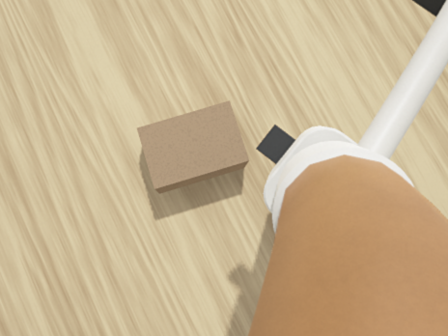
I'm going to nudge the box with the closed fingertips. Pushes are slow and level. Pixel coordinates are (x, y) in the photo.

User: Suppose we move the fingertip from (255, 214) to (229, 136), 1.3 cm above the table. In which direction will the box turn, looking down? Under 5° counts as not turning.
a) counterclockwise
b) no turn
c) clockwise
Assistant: a
